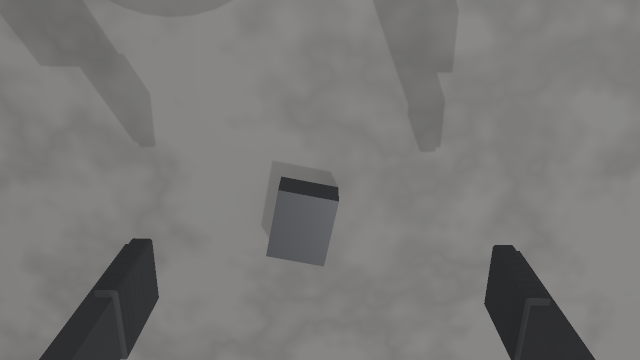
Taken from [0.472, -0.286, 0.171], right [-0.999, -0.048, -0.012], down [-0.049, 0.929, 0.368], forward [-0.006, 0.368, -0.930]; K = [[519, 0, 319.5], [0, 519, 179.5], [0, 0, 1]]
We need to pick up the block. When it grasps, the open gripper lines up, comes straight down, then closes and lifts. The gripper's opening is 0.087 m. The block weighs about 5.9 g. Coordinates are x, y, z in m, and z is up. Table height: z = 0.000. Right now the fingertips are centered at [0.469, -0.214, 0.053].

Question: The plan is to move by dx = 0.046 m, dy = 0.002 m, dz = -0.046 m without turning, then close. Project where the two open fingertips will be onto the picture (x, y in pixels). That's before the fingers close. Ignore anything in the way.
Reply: [65, 197] and [315, 202]

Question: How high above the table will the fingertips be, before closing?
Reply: 0.007 m

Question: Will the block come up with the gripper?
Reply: No
